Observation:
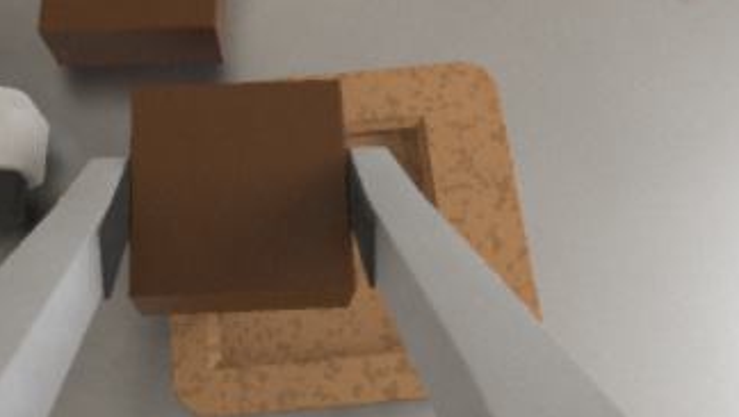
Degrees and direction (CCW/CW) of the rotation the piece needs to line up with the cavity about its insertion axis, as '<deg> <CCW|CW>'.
2 CCW
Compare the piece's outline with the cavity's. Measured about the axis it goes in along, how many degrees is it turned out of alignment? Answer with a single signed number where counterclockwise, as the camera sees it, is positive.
-2 degrees
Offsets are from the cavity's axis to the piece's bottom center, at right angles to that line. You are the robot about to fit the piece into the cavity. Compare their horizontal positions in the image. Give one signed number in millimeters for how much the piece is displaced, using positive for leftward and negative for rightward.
+15.7 mm
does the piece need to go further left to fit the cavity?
no
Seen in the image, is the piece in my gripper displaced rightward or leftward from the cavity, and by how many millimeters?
Leftward, 15.7 mm
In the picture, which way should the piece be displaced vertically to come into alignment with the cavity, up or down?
Down
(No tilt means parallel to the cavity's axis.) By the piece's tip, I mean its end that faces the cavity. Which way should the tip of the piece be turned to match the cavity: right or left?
Right
